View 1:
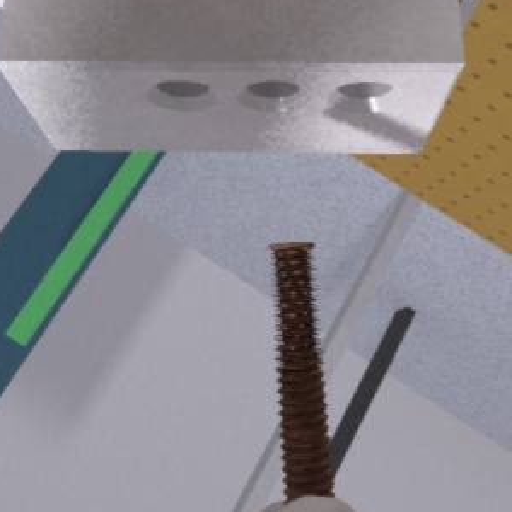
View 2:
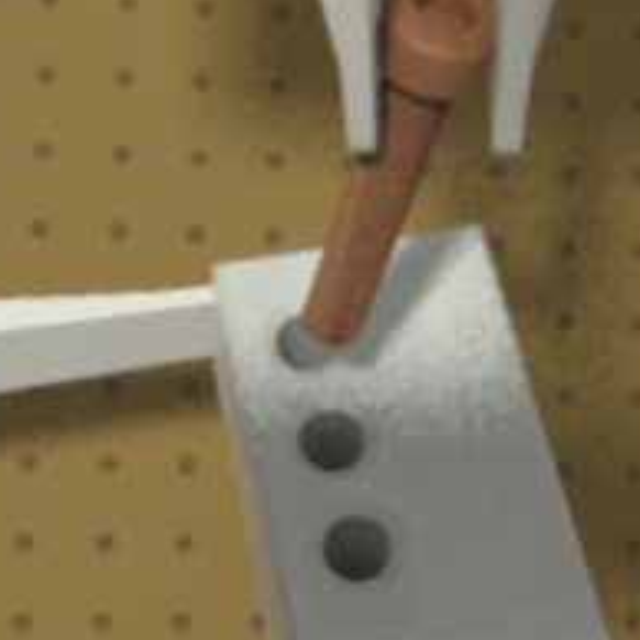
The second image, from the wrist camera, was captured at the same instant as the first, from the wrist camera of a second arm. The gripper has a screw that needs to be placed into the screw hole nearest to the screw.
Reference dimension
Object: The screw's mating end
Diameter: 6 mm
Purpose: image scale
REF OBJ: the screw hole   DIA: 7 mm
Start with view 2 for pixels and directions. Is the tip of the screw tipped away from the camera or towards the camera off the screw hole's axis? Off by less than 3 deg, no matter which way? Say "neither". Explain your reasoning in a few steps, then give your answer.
Tip at (330, 323)
30 mm back along its center line: (410, 106)
If it were straight, that would be at (349, 134)
The difference has a component of 38.4 px away from the camera
At about 10.21 px/mm, that's 38.4 / 10.21 = 3.8 mm
Its back end leans asin(3.8 / 30) = 7° that way, so its tip points towards the camera
Answer: Towards
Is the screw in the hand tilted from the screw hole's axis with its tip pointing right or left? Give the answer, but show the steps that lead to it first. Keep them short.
Tip at (330, 323)
30 mm back along its center line: (410, 106)
If it were straight, that would be at (349, 134)
The difference has a component of 57.9 px right
At about 12.77 px/mm, that's 57.9 / 12.77 = 4.5 mm
Its back end leans asin(4.5 / 30) = 9° that way, so its tip points left
Answer: Left
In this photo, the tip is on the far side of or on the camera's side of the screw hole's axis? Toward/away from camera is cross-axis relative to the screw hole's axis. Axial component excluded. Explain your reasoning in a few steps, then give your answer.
View 2: tip at (330, 323), screw hole at (332, 434)
View 1: tip at (291, 243), screw hole at (273, 97)
Let g be the gap along the axis, d the offset away from view 2's camera, and s the offset to the right in view 2
s ≈ -1.4 mm
In view 2 it looks 10.2 mm out along the axis: 0.43 g + 0.9 d + 0.01 s = 10.2
In view 1 it looks 17.7 mm out along the axis: 0.91 g + 0.12 d + 0.39 s = 17.7
Solving: g = 19.8 mm, d = 1.9 mm
Answer: Far side
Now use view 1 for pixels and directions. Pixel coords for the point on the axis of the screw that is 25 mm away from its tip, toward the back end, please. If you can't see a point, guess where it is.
(307, 466)
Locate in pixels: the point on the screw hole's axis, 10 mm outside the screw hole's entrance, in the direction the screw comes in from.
(272, 169)
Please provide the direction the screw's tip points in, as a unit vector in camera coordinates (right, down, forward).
[-0.06, -0.97, 0.23]
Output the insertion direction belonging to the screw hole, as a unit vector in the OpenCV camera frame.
[0.03, -0.92, 0.40]
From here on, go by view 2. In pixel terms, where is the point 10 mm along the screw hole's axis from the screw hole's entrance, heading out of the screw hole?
(337, 390)
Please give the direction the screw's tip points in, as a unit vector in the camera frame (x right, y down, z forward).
[-0.25, 0.62, 0.74]
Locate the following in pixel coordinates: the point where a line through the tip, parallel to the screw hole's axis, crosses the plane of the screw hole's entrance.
(321, 416)
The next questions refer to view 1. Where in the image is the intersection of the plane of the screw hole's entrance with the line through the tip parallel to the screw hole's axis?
(290, 95)
